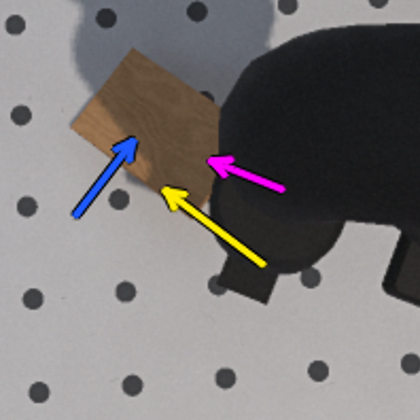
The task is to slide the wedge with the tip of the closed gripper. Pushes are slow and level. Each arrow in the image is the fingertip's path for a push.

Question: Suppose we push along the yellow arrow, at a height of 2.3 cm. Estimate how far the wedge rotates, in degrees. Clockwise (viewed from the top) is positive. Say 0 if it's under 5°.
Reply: 26
